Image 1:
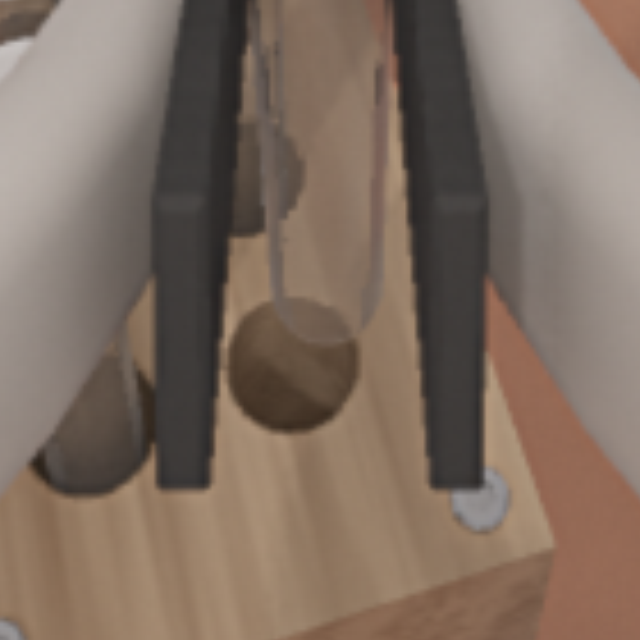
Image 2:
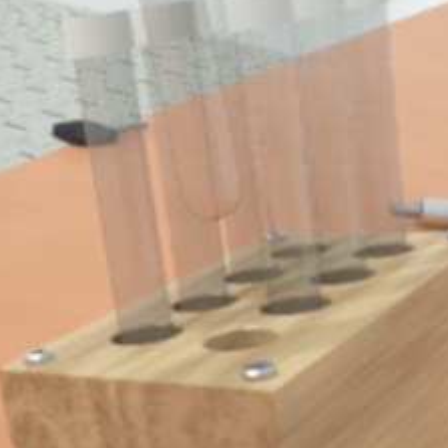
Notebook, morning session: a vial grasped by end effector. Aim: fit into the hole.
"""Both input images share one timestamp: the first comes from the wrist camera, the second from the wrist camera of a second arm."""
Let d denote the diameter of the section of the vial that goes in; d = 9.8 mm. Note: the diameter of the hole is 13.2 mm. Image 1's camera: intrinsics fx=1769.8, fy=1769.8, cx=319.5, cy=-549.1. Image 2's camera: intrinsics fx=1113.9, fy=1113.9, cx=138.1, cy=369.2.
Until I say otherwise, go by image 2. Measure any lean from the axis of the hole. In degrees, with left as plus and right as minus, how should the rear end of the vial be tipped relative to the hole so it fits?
-4°

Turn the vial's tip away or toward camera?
toward

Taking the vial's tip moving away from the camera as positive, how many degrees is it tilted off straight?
3°

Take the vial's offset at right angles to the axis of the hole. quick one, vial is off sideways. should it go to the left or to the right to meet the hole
to the right

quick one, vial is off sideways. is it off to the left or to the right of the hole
to the left

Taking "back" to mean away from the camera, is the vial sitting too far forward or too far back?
too far forward

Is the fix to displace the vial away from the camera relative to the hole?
Yes

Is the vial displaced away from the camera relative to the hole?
No
